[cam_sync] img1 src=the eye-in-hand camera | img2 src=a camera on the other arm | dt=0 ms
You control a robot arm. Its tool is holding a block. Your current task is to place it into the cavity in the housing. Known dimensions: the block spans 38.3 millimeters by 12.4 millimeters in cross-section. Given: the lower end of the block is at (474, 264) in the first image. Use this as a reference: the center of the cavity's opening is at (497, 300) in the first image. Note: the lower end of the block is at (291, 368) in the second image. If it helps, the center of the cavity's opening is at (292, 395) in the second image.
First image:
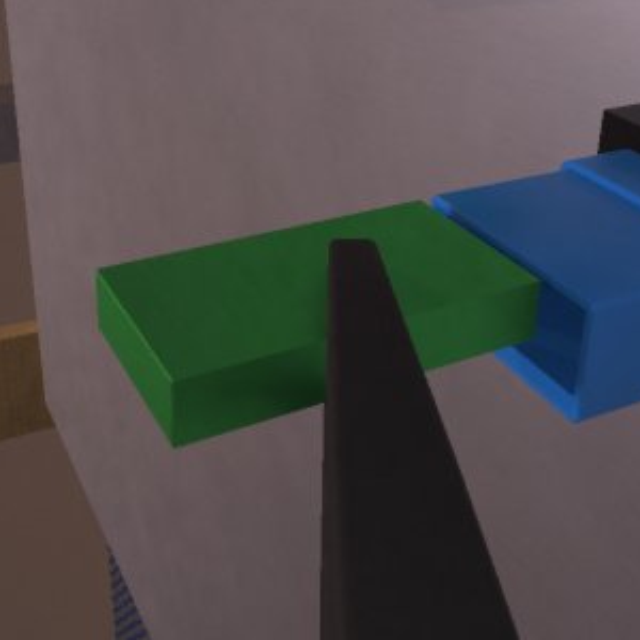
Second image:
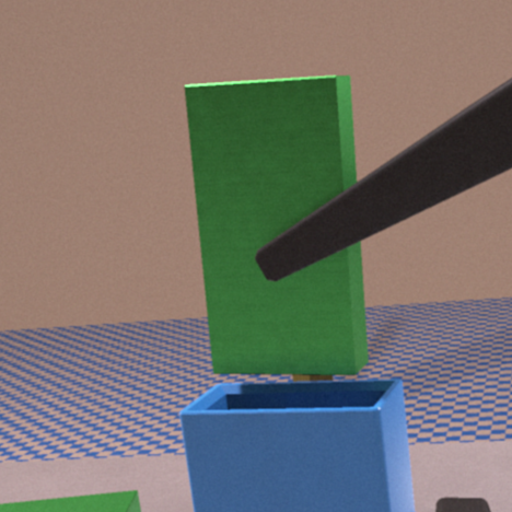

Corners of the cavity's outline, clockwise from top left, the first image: (439, 214), (577, 314), (565, 399), (433, 288)
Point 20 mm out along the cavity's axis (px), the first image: (414, 321)
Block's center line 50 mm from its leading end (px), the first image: (250, 321)
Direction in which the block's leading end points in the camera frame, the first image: [0.89, -0.14, 0.43]
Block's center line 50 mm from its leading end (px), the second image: (275, 173)
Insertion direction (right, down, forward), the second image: [0.10, 0.96, 0.24]
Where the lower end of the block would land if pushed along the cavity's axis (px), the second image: (293, 386)
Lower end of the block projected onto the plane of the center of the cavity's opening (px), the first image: (493, 259)
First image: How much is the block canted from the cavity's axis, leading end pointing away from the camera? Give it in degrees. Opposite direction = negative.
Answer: 2
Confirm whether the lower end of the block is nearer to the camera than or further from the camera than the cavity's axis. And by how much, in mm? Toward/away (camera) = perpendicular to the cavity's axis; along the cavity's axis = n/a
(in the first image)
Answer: Nearer, 2.7 mm
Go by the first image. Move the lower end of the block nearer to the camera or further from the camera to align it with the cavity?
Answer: Further
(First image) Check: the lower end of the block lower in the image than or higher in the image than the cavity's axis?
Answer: Higher
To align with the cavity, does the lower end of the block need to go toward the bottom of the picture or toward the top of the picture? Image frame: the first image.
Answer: Down
